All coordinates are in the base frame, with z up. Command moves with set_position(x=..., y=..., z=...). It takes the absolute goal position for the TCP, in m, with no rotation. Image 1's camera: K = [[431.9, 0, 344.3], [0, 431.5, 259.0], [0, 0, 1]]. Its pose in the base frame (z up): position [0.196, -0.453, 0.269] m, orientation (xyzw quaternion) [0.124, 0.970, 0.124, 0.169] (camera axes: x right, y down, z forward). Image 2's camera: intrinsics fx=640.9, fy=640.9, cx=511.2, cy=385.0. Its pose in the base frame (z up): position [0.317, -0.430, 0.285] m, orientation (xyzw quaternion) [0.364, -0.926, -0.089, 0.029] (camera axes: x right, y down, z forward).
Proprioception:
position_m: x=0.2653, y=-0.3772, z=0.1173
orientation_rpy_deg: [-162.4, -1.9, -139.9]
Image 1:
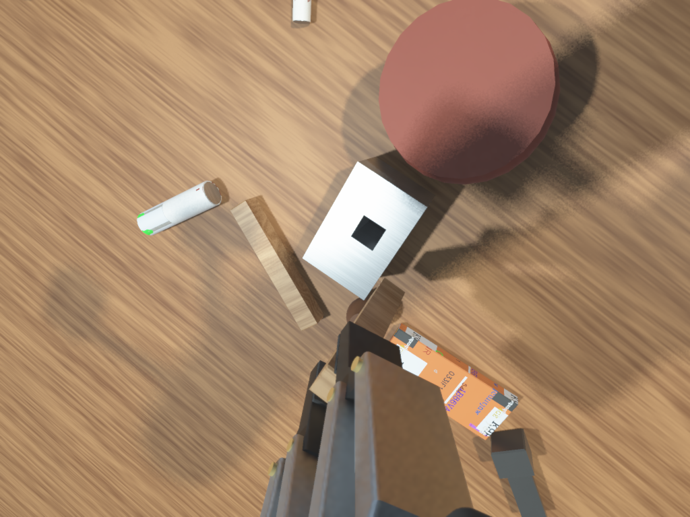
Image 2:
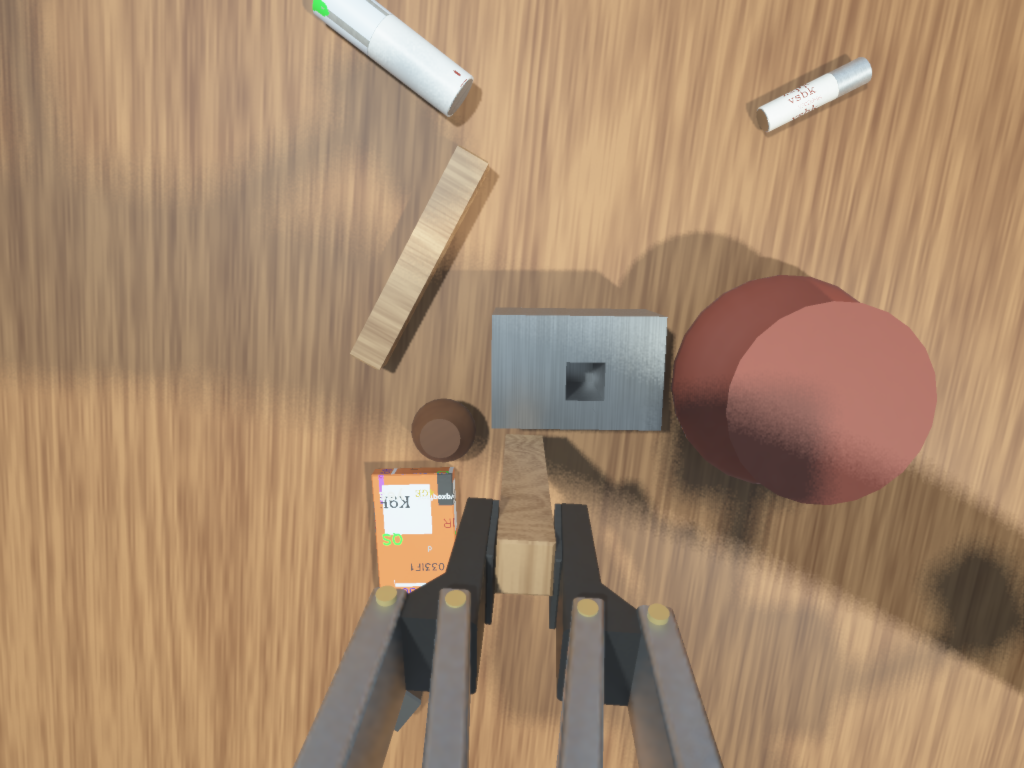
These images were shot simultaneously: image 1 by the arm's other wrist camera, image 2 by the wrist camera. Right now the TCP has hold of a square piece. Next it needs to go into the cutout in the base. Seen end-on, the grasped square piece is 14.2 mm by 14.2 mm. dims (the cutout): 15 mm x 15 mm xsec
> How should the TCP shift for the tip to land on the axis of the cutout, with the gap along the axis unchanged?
set_position(x=0.2669, y=-0.4139, z=0.1173)
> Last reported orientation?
[-162.4, -1.9, -139.9]
